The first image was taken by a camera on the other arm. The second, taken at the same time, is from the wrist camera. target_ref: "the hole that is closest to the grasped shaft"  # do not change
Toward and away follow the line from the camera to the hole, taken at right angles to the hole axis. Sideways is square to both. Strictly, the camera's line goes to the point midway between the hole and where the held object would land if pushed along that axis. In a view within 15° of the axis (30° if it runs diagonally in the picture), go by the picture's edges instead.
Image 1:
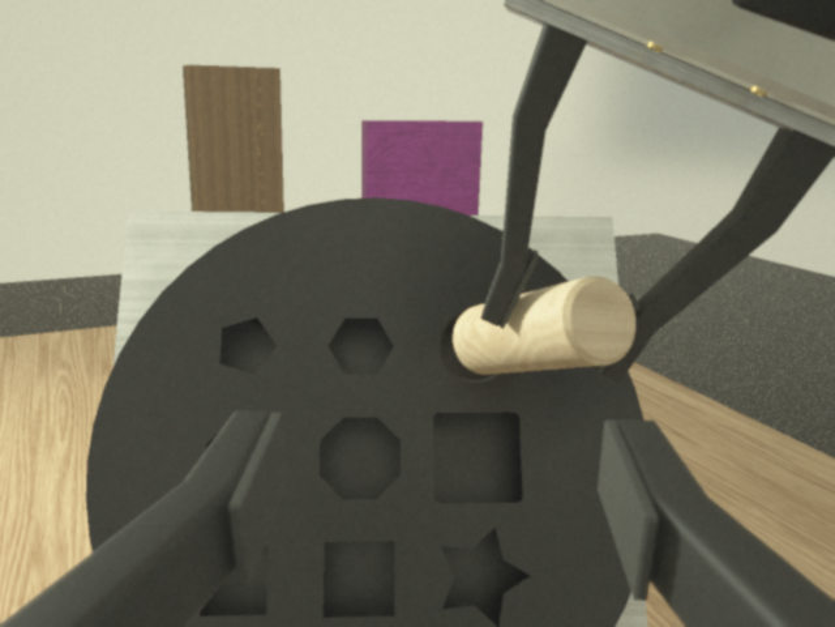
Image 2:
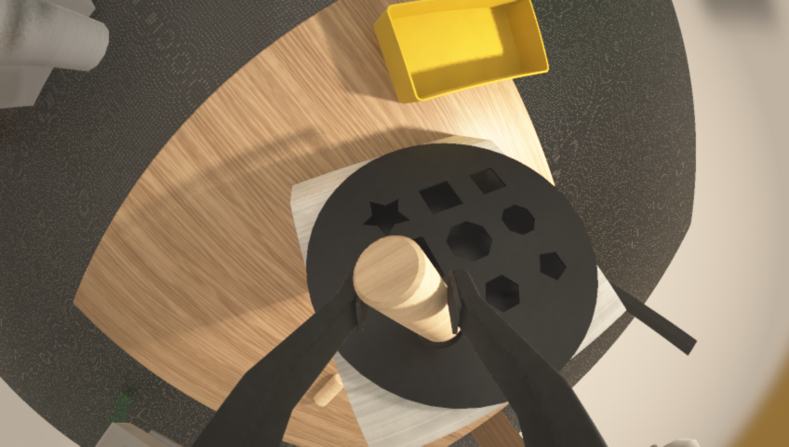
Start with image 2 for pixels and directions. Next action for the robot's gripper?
Tilt the grasped shaft's rear end 17.9 degrees right and 10.5 degrees away from the camera, pivoting on its leading end. Shift the grasped shaft 1 mm right and 1 mm away from the camera. Then slide it straight in.
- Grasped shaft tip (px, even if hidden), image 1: x=482, y=340
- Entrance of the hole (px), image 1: x=474, y=346
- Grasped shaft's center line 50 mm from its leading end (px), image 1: x=543, y=329
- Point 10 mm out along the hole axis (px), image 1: x=477, y=342
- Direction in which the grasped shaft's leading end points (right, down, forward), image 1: [-0.39, 0.13, 0.91]
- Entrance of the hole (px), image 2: x=440, y=324
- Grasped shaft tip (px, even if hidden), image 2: x=440, y=319
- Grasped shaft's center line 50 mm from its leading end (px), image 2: x=416, y=296
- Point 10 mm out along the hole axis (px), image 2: x=441, y=320
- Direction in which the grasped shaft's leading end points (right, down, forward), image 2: [0.38, 0.51, 0.77]
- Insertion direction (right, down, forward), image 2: [0.03, 0.57, 0.82]
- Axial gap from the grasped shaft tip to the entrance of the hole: 15 mm
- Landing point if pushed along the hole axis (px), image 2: x=438, y=324
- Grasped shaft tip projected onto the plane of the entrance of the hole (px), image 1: x=477, y=346
